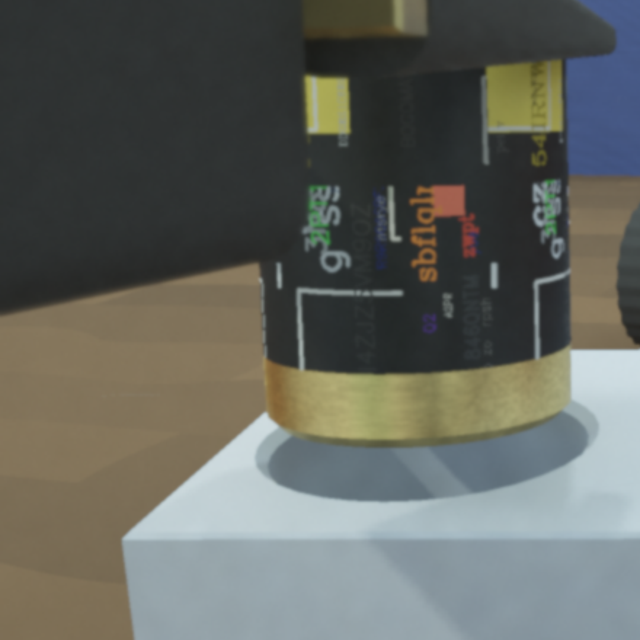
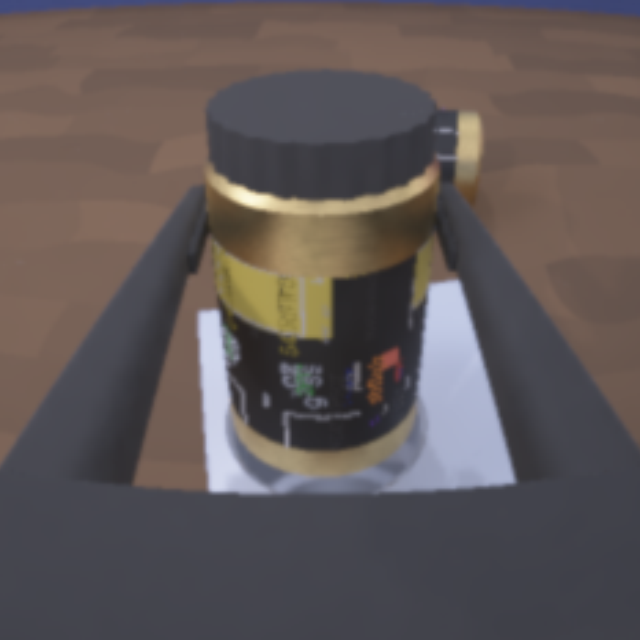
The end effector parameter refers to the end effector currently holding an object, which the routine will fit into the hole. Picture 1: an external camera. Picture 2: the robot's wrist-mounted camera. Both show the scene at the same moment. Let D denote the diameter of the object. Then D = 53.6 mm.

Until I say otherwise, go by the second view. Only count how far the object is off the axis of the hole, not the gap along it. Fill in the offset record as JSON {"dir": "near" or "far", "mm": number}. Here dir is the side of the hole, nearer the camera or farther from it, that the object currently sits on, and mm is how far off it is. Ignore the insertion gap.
{"dir": "near", "mm": 1}
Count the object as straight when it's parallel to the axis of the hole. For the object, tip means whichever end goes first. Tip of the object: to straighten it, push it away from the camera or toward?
Away
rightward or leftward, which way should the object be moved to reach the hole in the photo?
rightward
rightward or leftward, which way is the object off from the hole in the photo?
leftward
